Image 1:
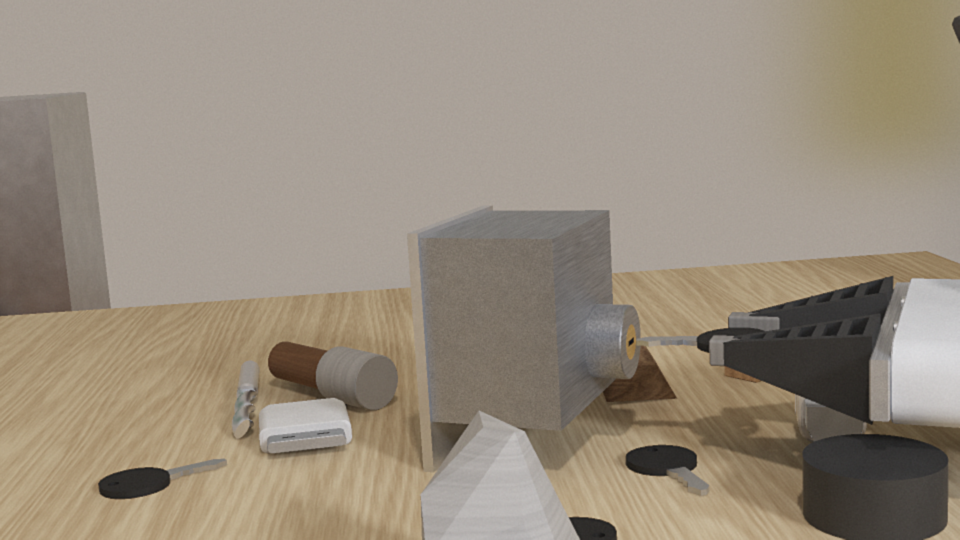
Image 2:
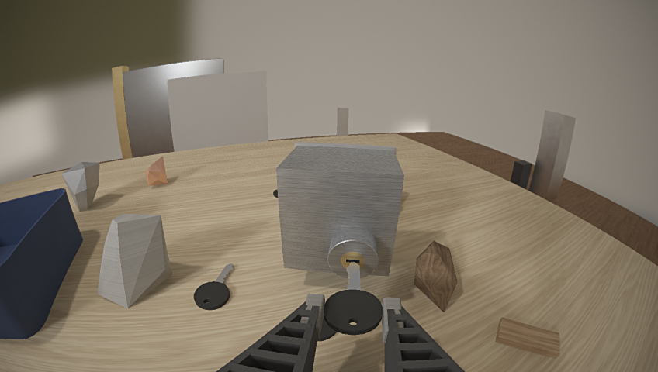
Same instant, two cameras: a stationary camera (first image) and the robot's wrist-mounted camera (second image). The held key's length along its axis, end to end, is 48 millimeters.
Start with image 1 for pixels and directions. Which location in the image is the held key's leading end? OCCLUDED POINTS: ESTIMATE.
[637, 341]
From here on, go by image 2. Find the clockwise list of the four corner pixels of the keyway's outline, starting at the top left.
[346, 259], [359, 260], [359, 263], [345, 262]
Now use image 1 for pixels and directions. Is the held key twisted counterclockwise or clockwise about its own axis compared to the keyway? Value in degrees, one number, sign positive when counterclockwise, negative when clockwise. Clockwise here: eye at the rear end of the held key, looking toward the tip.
+2
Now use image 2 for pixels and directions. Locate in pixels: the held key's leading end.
[352, 263]
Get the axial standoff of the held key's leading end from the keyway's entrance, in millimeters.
2 mm
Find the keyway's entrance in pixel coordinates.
[352, 261]
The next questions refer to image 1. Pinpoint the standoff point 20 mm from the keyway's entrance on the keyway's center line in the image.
[683, 344]
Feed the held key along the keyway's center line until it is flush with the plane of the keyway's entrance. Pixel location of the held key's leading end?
[631, 341]
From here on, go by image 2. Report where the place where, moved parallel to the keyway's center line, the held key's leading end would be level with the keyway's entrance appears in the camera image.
[352, 261]
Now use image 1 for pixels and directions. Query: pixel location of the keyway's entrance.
[631, 341]
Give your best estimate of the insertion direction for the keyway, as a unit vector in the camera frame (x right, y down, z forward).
[-0.92, -0.02, 0.39]
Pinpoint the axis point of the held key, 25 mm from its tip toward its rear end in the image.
[703, 340]
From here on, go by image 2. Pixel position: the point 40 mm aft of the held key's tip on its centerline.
[353, 318]
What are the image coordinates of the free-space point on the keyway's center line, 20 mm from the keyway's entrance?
[351, 286]
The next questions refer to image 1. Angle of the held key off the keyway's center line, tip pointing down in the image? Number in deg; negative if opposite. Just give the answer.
+3
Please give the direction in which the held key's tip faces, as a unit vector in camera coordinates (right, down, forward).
[-0.94, 0.04, 0.35]
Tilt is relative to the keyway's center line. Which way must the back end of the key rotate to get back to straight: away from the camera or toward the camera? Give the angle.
Toward the camera, 2°
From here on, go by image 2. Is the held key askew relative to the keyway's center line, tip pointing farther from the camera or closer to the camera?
farther
